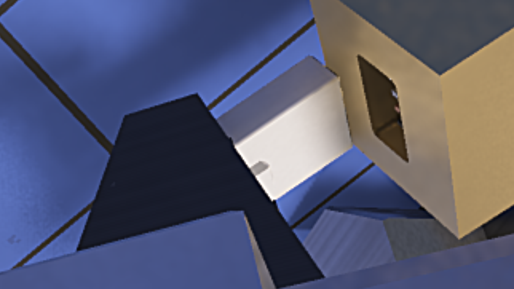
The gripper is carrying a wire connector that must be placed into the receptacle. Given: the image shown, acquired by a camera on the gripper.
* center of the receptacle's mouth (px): (383, 110)
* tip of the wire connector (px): (333, 101)
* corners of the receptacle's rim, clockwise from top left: (355, 51), (395, 82), (409, 165), (372, 133)
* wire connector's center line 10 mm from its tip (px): (259, 151)
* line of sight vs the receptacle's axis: 71.5°
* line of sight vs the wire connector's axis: 71.4°

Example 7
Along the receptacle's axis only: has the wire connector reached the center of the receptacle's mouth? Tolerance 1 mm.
yes
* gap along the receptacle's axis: 0 mm
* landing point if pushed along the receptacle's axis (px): (335, 99)
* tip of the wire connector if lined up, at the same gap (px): (380, 111)

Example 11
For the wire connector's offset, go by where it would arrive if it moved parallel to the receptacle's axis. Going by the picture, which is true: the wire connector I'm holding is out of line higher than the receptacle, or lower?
higher

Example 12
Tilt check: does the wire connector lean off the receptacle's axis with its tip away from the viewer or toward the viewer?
away

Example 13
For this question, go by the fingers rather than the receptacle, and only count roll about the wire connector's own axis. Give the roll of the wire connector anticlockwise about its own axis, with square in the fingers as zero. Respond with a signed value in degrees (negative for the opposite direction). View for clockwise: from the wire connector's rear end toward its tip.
0.0

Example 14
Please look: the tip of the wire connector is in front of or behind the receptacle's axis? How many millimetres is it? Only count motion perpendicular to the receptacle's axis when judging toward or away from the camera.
11 mm behind
